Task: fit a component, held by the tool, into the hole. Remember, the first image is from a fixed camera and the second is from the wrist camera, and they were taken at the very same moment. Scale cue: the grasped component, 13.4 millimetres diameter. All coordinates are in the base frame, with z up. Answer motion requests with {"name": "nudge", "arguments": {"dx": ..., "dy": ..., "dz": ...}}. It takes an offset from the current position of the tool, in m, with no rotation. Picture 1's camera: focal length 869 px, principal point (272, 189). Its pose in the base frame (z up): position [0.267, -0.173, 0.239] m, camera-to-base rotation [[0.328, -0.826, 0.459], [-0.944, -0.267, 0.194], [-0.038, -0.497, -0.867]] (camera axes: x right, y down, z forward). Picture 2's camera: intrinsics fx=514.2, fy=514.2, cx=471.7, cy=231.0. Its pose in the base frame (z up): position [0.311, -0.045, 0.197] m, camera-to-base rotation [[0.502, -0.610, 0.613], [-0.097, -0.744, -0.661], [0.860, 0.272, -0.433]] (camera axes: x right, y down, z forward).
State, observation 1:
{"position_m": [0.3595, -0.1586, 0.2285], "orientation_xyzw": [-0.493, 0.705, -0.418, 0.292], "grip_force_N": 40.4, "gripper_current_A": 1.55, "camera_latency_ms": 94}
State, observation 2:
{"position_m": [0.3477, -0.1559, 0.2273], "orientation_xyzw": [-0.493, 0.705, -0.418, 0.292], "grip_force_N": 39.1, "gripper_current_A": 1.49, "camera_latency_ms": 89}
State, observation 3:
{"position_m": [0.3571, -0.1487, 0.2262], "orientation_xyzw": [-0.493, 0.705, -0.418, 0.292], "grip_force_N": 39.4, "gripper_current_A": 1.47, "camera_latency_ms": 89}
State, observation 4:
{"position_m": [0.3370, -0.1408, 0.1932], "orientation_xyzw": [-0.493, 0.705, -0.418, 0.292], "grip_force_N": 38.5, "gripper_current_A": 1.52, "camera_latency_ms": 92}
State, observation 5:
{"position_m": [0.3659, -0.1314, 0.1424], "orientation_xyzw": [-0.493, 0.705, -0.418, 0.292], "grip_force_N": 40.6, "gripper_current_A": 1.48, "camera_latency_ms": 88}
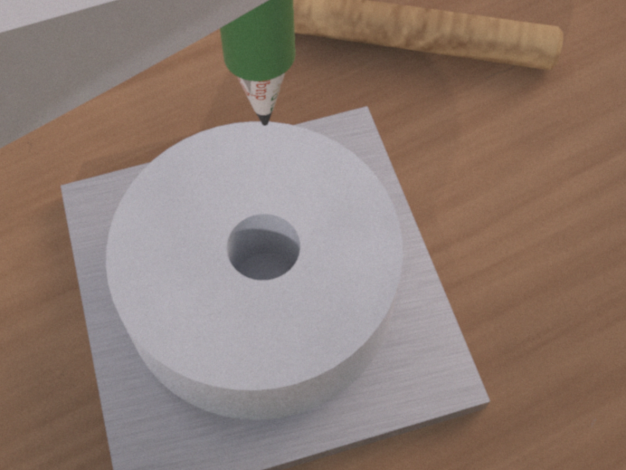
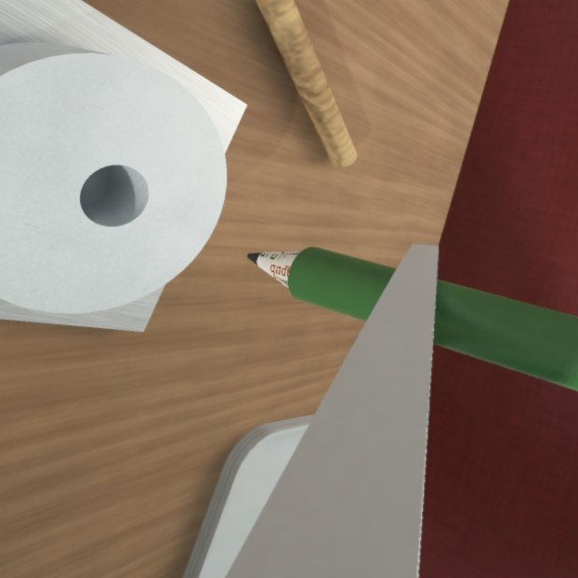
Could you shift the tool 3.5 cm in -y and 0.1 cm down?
{"name": "nudge", "arguments": {"dx": 0.0000, "dy": -0.0350, "dz": -0.0010}}

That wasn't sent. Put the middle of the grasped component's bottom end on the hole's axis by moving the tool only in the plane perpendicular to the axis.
{"name": "nudge", "arguments": {"dx": -0.0011, "dy": 0.0028, "dz": 0.0000}}
